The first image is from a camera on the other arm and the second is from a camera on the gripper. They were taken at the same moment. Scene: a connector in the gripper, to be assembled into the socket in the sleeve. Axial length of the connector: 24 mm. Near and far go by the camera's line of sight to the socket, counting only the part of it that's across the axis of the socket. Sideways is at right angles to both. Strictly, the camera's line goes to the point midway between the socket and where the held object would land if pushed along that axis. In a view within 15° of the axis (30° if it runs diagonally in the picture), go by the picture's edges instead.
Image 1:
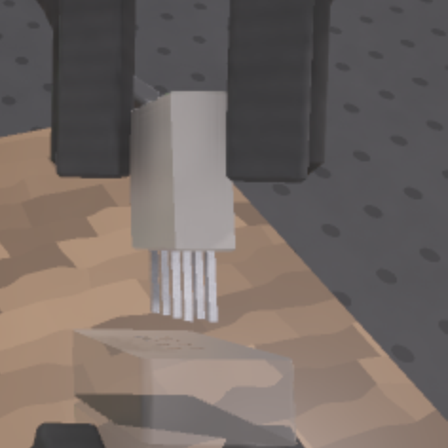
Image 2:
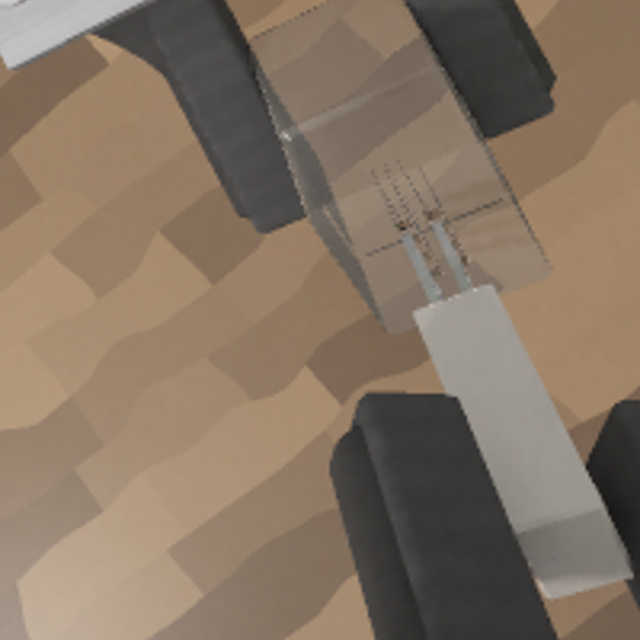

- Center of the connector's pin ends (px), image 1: (181, 316)
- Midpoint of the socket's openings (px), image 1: (168, 342)
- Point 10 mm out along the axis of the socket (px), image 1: (165, 255)
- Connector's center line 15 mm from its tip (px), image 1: (177, 182)
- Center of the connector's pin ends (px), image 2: (435, 258)
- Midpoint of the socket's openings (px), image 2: (433, 246)
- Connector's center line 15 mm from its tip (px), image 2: (513, 424)
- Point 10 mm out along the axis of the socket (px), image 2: (480, 345)
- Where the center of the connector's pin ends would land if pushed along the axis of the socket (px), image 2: (421, 226)
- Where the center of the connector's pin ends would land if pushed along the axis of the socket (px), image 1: (183, 347)
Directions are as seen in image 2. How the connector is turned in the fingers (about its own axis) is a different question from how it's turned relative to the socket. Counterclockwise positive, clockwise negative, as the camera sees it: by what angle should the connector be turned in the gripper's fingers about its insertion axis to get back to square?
-32°
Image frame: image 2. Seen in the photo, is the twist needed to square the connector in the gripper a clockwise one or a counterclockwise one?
It's a clockwise twist.
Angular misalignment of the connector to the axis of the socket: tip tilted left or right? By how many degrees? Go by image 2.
0 degrees
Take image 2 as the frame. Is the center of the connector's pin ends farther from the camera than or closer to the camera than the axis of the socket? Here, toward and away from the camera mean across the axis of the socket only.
Closer
